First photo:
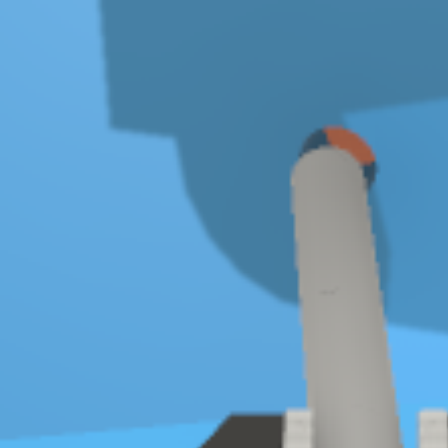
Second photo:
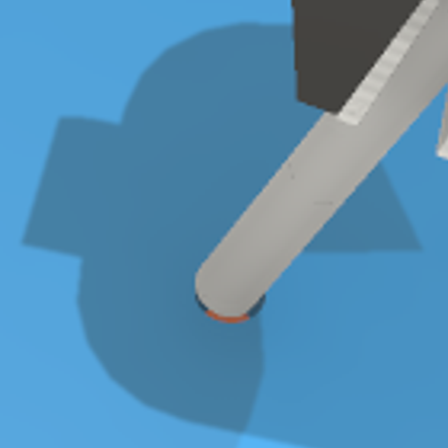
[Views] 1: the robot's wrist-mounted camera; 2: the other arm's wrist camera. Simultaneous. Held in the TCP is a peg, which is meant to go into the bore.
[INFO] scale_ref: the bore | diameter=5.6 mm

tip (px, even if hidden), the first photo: x=327, y=175
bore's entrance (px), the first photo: x=337, y=164
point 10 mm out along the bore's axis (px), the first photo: x=296, y=229
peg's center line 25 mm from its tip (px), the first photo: x=349, y=378
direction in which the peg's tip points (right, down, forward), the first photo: [-0.07, -0.60, 0.79]
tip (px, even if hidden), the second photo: x=222, y=291
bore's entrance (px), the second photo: x=230, y=292
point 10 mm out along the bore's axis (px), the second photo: x=239, y=217
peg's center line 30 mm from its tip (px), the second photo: x=387, y=94
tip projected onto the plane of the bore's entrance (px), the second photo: x=221, y=297
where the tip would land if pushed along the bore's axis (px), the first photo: x=330, y=170

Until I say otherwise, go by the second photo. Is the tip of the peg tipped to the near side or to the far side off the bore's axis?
far side

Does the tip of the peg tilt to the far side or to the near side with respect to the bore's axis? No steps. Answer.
far side

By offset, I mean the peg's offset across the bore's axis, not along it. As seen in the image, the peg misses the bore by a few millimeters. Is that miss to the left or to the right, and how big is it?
To the left, 0.6 mm

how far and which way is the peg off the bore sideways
0.6 mm left

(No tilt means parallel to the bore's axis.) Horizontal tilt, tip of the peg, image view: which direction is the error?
Left

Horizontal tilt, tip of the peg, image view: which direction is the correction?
Right
